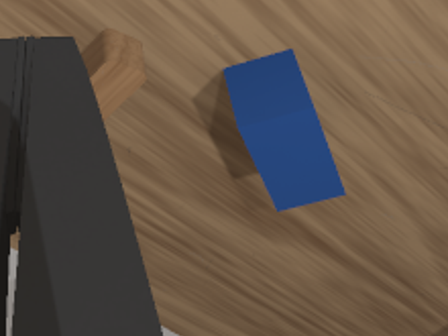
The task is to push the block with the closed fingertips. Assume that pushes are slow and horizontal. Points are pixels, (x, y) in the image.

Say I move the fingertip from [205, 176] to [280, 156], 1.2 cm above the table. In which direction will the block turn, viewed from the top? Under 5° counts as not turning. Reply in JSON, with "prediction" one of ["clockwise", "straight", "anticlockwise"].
{"prediction": "anticlockwise"}
